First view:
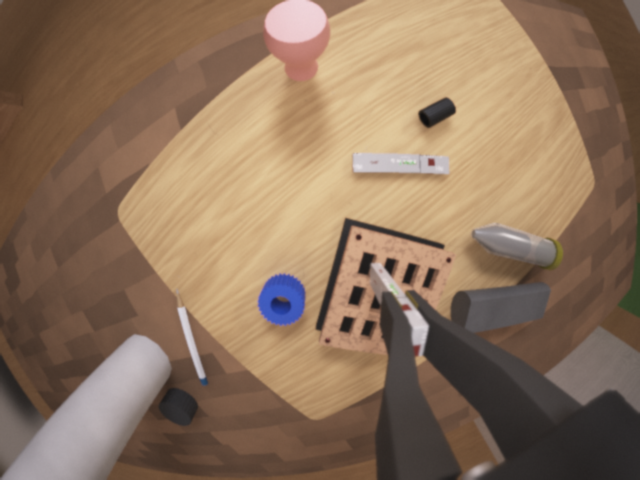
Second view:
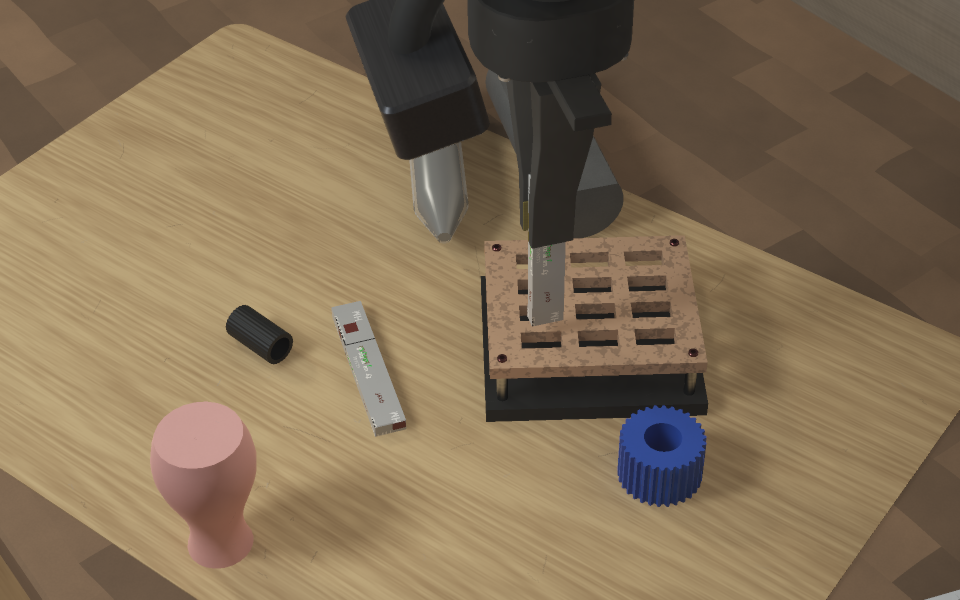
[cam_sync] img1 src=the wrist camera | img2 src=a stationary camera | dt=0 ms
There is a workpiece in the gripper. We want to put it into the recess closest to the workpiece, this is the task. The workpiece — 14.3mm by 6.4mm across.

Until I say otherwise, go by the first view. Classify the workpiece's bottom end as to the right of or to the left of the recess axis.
right
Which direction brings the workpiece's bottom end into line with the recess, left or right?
left
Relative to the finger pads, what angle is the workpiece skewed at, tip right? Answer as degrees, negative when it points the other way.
0
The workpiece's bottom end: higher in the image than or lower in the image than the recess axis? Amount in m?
lower, 0.003 m
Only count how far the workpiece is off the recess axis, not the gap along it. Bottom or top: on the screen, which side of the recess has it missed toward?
bottom
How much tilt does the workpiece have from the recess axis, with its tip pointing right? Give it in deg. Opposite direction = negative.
0
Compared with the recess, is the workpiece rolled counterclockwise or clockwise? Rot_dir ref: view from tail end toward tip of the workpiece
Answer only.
counterclockwise
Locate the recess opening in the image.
(366, 265)
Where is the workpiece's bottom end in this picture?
(374, 273)
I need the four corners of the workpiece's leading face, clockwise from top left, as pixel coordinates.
(370, 263), (379, 262), (378, 283), (369, 283)
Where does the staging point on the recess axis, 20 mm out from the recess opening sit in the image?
(373, 275)
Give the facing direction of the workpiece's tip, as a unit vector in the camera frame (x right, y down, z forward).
[0.00, -0.22, 0.98]
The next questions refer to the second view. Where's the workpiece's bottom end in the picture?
(545, 318)
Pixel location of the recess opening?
(541, 339)
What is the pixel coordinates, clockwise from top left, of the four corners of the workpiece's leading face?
(527, 317), (558, 310), (563, 320), (532, 327)
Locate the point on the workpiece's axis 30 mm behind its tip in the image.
(546, 267)
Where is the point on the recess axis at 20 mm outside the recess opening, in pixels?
(542, 306)
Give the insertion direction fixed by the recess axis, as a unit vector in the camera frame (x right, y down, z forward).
[0.02, 0.73, 0.69]
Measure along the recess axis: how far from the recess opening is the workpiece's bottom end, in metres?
0.008 m
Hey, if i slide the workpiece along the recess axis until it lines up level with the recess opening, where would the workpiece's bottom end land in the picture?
(545, 332)
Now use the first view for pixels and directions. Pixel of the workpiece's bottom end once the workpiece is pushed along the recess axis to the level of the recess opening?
(372, 269)
